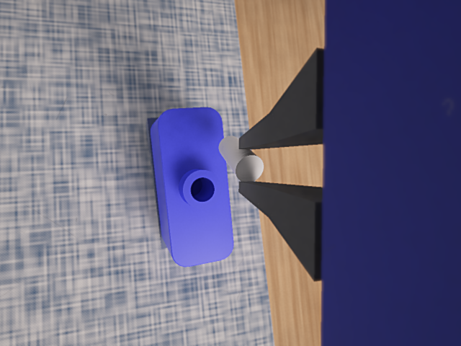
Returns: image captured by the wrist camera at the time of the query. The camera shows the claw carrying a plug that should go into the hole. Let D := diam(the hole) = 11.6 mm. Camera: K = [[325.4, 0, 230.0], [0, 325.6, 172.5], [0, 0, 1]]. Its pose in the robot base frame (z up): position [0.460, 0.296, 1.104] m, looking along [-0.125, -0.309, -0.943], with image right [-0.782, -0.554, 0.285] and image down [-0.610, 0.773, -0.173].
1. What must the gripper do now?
Swing the plug's rear end 22° toward the top of the picture and 4° to the near side, pivoting on its tip. Shift the plug 21 mm toward the bottom of the picture and 9 mm to the near side. Then guide it straight in.
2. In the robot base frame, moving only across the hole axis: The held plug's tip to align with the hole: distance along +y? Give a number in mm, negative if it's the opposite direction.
+23
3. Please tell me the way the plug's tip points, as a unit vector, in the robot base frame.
[0.39, -0.41, -0.82]
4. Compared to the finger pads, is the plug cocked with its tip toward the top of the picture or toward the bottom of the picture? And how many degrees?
23° up
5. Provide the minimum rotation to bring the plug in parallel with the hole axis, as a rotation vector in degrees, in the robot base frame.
[16, 15, 0]
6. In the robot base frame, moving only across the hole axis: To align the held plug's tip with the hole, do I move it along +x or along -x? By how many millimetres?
3 mm -x
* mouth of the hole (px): (202, 189)
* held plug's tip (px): (229, 146)
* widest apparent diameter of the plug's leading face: 23 px
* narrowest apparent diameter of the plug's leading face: 20 px
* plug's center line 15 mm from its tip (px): (240, 158)
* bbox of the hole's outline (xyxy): [190, 177, 214, 202]
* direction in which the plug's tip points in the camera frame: [-0.31, -0.42, 0.85]
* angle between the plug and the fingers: 23°
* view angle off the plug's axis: 28°
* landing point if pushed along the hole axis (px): (226, 147)
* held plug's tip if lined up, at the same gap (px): (205, 190)
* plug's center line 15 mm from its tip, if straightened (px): (240, 145)
